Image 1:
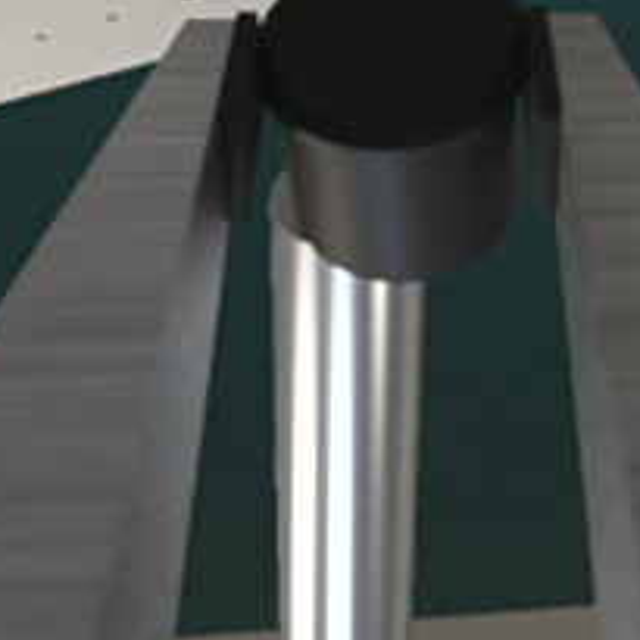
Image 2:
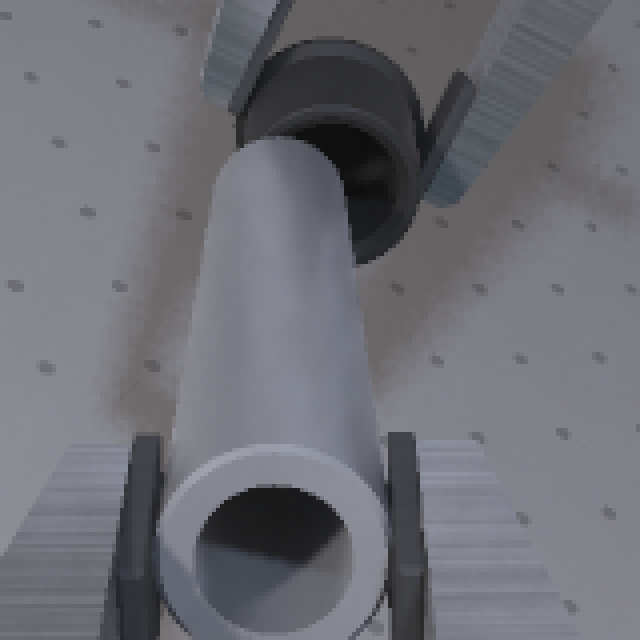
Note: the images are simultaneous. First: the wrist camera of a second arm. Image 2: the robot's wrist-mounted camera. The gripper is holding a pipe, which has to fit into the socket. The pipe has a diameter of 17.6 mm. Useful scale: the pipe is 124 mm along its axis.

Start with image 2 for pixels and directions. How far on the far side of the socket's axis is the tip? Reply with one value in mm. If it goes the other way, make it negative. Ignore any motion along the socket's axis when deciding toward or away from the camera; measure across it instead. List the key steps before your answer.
Image 2: tip at (279, 201), socket at (331, 190)
Image 1: tip at (350, 196), socket at (405, 190)
Let g be the gap along the axis, d the offset away from image 2's camera, and s the offset to the right in image 2
s ≈ -7.0 mm
In image 2 it looks 1.3 mm out along the axis: 0.4 g + 0.92 d + 0.03 s = 1.3
In image 1 it looks 0.1 mm out along the axis: 0.62 g - 0.68 d + 0.39 s = 0.1
Solving: g = 4.3 mm, d = -0.2 mm
Answer: -0.2

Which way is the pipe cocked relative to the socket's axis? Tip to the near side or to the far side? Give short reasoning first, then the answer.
If it were straight, the pipe would be seen about 24° from end-on
It's seen about 12° from end-on
Its back end leans 24 - 12 = 12° to the near side, so its tip points to the far side
Answer: Far side

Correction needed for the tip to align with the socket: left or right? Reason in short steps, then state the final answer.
Tip at (279, 201), socket at (331, 190)
Gap along the axis ≈ 4.3 mm
Pushed straight in, it lands at (279, 189)
Its miss has a component of 52.1 px left
Scale that way ≈ 7.41 px/mm
Offset = 52.1 / 7.41 = 7.0 mm
Answer: Right

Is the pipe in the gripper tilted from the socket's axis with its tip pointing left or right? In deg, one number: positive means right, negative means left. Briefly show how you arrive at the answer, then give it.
Tip at (279, 201)
50 mm back along its center line: (277, 298)
If it were straight, that would be at (274, 385)
The difference has a component of 4.4 px right
At about 9.15 px/mm, that's 4.4 / 9.15 = 0.5 mm
Its back end leans asin(0.5 / 50) = 1° that way, so its tip points left
Answer: -1

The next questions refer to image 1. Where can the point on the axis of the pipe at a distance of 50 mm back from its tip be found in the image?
(347, 500)

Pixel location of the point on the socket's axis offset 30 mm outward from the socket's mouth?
(419, 347)

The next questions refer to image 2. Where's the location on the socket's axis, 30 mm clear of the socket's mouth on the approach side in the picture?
(334, 289)

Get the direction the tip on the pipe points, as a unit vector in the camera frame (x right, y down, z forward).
[-0.08, -0.27, 0.96]

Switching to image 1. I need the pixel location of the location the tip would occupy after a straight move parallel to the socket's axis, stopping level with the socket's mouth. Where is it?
(347, 171)

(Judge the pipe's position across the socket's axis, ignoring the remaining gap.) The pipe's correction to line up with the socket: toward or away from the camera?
Toward

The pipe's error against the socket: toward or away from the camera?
Away
